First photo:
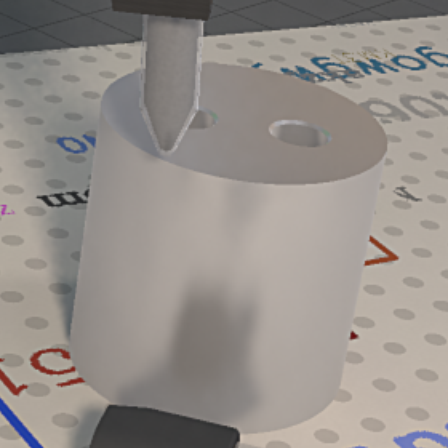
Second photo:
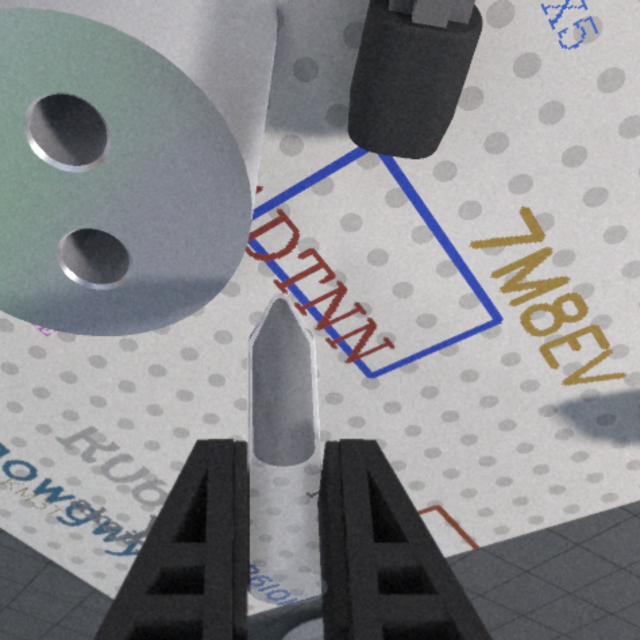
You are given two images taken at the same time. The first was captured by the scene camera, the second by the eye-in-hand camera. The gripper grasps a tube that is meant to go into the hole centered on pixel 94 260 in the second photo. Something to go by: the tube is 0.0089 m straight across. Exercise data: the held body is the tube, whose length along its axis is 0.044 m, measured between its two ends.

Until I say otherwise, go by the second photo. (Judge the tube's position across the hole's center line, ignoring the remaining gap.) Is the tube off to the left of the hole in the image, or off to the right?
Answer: It's off to the right.

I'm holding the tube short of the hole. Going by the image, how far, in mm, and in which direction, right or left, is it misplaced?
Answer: 25.9 mm, right

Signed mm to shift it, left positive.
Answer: 25.9 mm

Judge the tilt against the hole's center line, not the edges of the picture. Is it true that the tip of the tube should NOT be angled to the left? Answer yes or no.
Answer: yes

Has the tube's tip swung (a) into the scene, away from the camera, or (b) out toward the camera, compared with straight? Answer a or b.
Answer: b
